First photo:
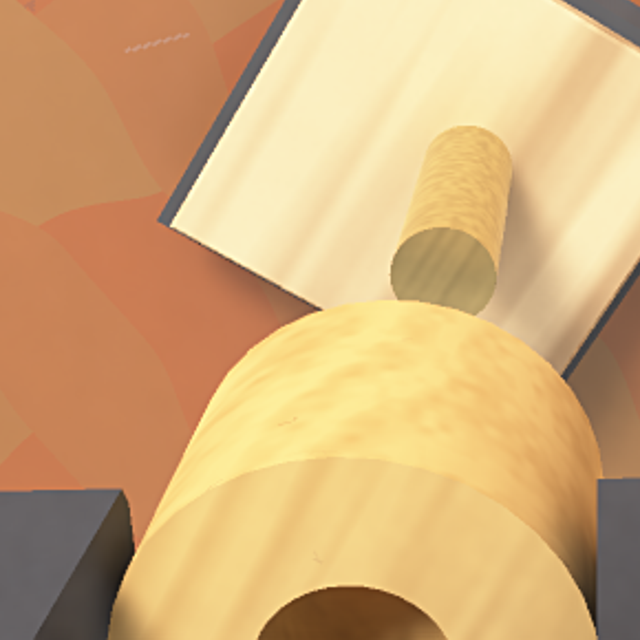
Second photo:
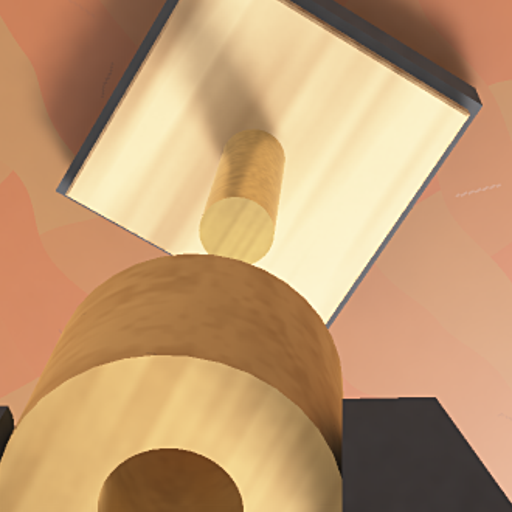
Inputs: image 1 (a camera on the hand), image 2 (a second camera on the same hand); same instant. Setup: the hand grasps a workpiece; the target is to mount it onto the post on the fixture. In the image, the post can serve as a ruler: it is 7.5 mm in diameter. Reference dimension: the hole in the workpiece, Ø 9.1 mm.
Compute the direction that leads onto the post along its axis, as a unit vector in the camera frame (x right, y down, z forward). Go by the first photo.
[0.00, -0.31, 0.95]

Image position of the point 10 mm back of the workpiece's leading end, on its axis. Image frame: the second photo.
[182, 460]

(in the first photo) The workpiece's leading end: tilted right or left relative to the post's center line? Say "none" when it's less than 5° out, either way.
none

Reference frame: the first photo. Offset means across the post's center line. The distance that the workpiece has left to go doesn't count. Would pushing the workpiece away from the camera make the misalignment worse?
No

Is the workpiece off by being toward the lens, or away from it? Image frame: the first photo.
Toward the lens, 0.7 mm.

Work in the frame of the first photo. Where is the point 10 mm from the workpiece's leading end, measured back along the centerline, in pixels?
[372, 597]

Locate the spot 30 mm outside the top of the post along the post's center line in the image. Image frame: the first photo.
[390, 509]

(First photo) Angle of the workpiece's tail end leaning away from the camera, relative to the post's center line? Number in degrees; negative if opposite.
0.7

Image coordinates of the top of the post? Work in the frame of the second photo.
[236, 232]

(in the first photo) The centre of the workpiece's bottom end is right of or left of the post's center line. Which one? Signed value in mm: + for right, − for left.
0.2

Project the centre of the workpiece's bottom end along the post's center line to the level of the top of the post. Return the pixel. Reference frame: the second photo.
[233, 237]

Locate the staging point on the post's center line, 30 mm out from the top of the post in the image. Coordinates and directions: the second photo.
[200, 389]

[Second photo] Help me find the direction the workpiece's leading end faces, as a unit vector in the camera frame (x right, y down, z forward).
[-0.01, -0.30, 0.95]

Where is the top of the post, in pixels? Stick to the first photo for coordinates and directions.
[443, 276]

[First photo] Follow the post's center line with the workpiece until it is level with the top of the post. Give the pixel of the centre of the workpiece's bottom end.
[447, 268]

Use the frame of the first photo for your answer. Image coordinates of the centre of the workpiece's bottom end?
[399, 483]

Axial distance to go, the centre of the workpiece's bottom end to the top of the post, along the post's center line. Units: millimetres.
28.4 mm

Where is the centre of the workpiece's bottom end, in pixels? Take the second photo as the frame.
[198, 385]

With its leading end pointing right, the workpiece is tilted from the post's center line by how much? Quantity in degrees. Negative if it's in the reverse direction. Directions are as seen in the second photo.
-0.4
